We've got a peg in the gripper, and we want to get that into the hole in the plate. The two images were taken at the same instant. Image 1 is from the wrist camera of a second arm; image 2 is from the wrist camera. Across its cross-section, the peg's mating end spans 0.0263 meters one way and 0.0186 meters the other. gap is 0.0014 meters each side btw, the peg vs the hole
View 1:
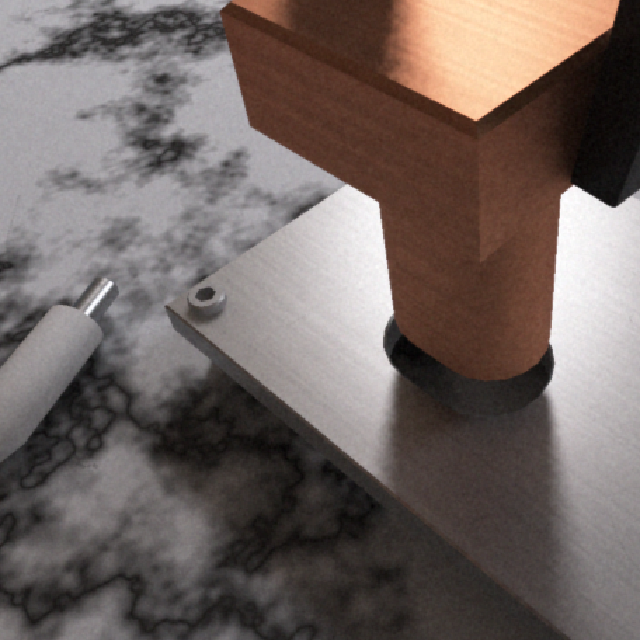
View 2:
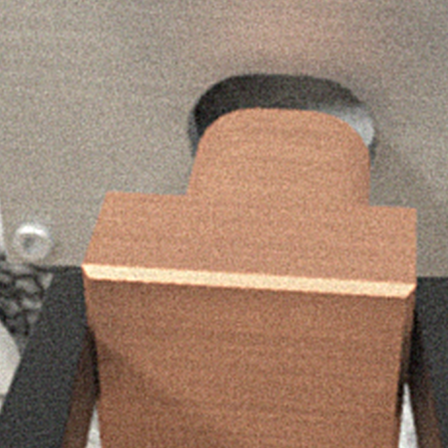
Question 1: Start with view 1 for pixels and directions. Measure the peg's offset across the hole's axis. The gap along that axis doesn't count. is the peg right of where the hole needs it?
yes
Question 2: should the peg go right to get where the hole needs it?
no
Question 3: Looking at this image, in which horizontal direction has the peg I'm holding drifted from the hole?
To the right.
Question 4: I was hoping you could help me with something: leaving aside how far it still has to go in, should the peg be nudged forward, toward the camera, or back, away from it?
back
